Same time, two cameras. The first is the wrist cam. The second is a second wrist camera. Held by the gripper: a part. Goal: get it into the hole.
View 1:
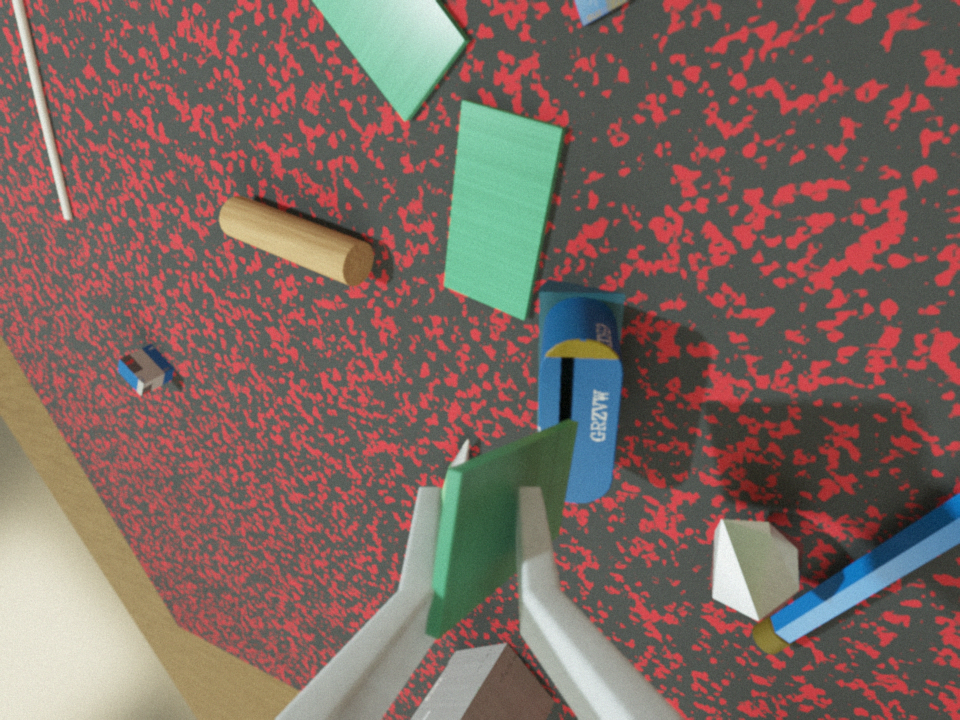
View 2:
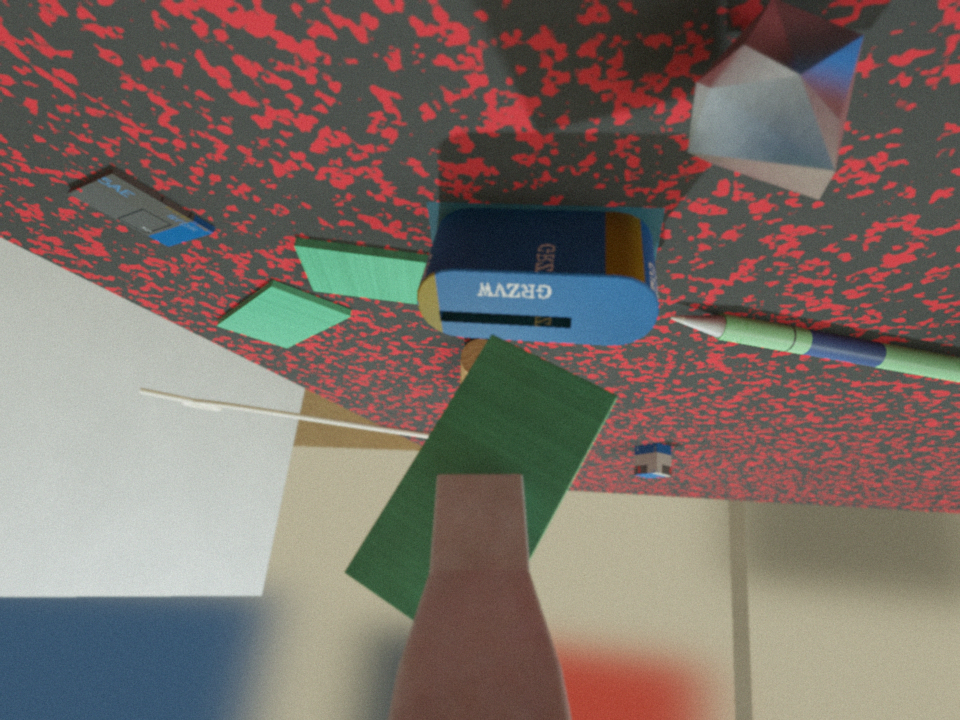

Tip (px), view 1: x=564, y=477
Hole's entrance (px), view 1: x=565, y=407
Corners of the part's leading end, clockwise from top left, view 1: x=568, y=419, x=579, y=421, x=559, y=535, x=549, y=531
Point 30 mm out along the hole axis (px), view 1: x=564, y=478
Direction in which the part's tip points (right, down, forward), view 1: [0.48, -0.06, 0.88]
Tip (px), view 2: x=552, y=365
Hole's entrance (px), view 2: x=504, y=319
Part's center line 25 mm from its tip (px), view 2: x=499, y=457
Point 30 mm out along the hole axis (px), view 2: x=489, y=411
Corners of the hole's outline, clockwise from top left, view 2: x=438, y=310, x=571, y=317, x=571, y=328, x=440, y=321
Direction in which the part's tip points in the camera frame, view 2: [0.51, -0.82, 0.25]
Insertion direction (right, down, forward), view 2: [0.14, -0.72, 0.68]
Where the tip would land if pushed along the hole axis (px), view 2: x=556, y=321
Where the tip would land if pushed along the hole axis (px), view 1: x=564, y=443
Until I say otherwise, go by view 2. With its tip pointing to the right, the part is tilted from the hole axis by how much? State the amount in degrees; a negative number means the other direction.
+22.7
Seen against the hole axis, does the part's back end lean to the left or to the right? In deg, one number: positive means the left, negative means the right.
+22.7
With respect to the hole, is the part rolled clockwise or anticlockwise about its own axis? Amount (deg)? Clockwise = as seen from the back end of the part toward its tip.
2.7° clockwise
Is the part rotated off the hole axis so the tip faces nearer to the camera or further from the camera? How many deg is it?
25.1° nearer
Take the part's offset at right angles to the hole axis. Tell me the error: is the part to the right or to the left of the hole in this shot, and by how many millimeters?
To the right, 13.0 millimeters
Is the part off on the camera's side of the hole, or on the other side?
the camera's side
